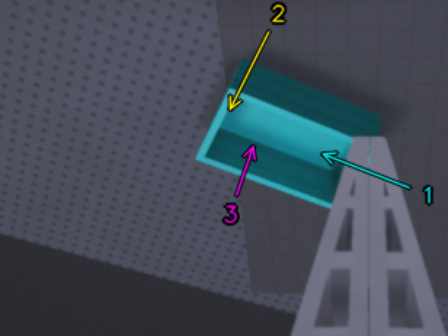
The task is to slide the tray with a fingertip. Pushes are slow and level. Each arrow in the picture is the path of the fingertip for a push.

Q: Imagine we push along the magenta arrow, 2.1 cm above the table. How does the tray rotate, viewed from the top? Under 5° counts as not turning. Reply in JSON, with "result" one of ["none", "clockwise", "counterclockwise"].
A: {"result": "clockwise"}
